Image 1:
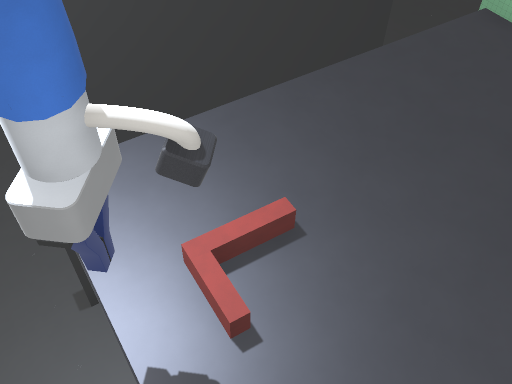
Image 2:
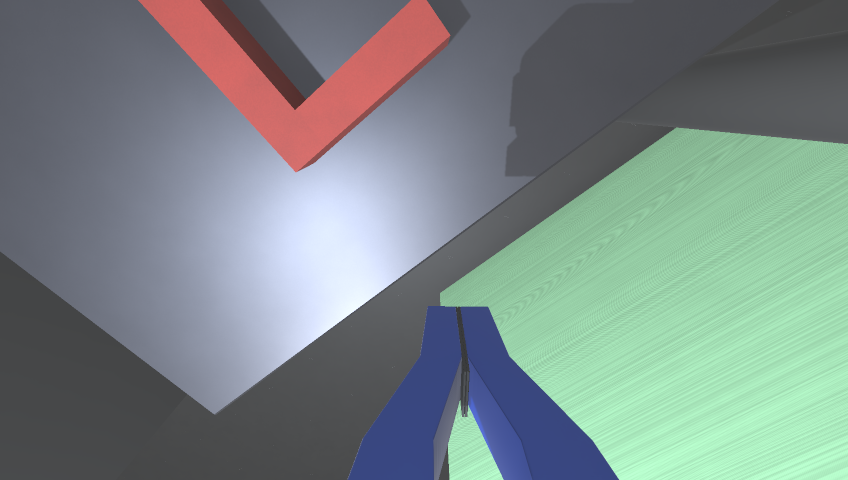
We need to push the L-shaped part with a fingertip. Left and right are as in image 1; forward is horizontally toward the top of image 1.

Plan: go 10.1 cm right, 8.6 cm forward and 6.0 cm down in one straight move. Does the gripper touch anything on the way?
No
